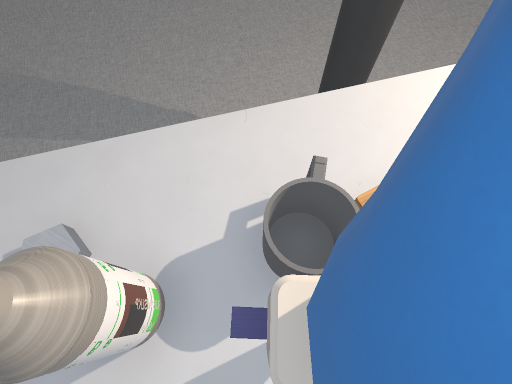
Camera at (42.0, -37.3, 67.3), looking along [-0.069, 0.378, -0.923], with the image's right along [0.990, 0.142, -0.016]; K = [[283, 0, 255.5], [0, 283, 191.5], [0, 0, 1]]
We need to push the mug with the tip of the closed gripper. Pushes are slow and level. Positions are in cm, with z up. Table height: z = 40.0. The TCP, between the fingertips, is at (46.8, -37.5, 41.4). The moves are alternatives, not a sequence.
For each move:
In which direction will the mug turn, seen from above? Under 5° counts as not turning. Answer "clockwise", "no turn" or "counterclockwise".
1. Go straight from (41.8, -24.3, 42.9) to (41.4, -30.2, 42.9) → counterclockwise
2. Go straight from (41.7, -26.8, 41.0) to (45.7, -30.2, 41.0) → clockwise
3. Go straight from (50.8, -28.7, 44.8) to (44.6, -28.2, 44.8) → counterclockwise
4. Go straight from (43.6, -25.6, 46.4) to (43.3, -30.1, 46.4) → counterclockwise
